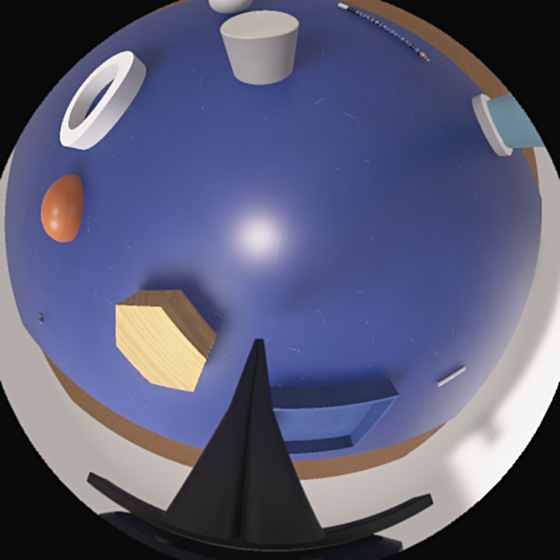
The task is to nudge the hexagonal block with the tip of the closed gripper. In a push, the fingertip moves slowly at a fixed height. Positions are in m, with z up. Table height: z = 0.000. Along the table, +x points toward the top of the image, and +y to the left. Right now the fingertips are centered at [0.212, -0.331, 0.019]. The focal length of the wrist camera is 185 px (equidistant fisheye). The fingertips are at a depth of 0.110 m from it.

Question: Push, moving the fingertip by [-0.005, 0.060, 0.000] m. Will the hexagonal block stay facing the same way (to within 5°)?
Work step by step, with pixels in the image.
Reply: The push goes from [259, 340] to [176, 341].
In the image, it goes mostly left.
The center of mass is at [162, 342]. Projected to the push's height, it's at [159, 345].
The push's line passes through the center of mass.
Pushing left, through the center of mass, slides it with almost no turn.
Answer: Yes.

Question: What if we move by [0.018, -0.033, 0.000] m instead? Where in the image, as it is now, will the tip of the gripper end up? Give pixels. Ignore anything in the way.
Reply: [315, 314]

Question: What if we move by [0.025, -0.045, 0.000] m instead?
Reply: [334, 303]
